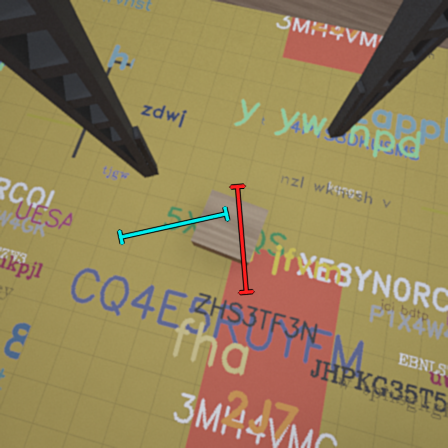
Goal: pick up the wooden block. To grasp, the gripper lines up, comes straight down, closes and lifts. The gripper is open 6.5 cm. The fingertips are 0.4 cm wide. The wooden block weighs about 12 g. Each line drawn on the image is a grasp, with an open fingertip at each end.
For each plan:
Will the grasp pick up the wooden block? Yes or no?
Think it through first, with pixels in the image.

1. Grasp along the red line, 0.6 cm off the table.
Open fingertips: (237, 186) and (246, 292)
Way in: clear.
The fingers overlap it by 1.1 cm from their tips.
Width at the pads: 3.7 cm
Once gripped, the pads press on it about 10° from head-on.
Weight: about 12 g
Center of mass: (229, 228), 0.8 cm horizontally from the middle of where it's gripped
The pads can hold that.
Answer: Yes
